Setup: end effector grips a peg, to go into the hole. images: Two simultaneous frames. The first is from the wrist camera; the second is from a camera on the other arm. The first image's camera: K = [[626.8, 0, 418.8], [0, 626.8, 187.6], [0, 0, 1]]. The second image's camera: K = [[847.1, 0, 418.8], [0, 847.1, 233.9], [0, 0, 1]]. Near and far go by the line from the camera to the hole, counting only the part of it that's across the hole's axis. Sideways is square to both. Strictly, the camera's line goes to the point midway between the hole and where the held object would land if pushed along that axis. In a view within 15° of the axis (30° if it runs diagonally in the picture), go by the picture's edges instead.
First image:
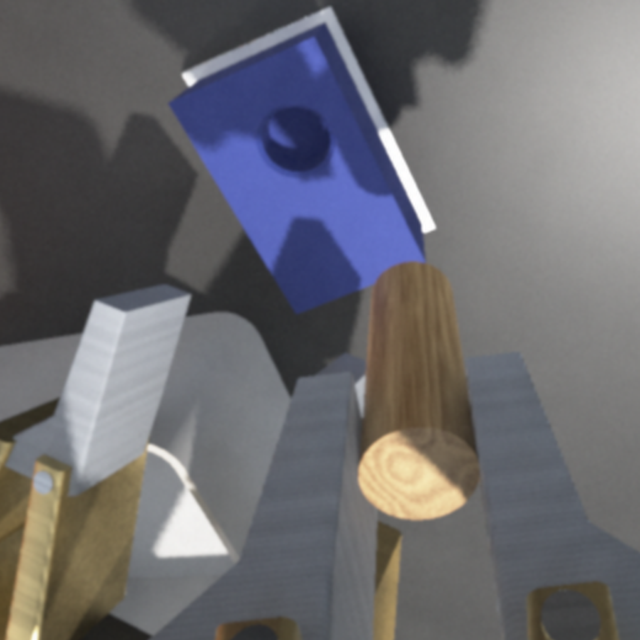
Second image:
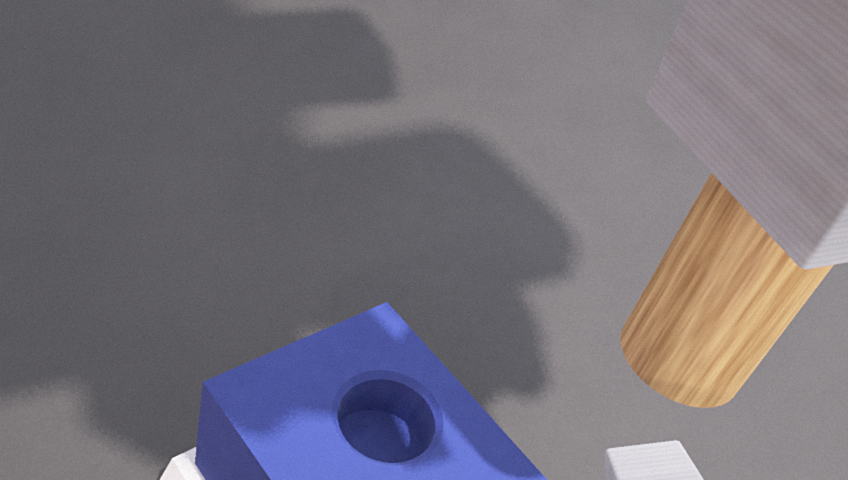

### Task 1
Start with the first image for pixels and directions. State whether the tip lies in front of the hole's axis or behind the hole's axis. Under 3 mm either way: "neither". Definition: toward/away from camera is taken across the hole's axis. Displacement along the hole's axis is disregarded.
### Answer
behind
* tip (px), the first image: (412, 297)
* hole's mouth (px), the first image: (295, 141)
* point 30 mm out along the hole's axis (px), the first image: (271, 194)
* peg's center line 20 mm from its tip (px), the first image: (414, 365)
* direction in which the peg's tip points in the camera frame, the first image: [-0.03, -0.38, 0.93]
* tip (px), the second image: (679, 356)
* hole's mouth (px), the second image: (388, 415)
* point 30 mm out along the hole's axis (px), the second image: (434, 282)
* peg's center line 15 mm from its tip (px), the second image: (736, 270)
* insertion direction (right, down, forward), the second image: [-0.23, 0.73, 0.65]
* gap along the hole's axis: 35.3 mm
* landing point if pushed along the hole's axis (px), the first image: (409, 216)
